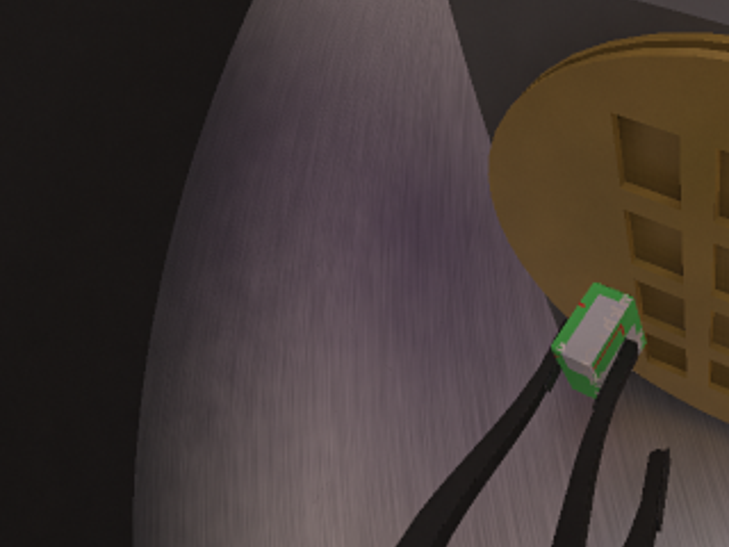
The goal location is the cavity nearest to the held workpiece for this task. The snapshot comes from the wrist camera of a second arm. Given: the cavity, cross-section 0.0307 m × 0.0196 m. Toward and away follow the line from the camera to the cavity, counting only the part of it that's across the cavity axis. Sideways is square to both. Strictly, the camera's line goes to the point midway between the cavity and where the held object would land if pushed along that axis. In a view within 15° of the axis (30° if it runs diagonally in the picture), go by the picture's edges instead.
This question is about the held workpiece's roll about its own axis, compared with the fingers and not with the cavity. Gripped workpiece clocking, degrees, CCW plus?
+6°
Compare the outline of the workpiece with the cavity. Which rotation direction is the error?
Counterclockwise
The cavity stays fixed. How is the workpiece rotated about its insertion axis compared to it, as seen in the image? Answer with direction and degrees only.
counterclockwise 6 degrees
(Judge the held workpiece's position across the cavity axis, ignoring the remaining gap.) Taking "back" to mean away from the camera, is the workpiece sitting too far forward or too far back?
too far forward
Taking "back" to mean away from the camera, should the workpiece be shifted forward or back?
back
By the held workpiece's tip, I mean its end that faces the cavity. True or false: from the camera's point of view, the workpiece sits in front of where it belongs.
True
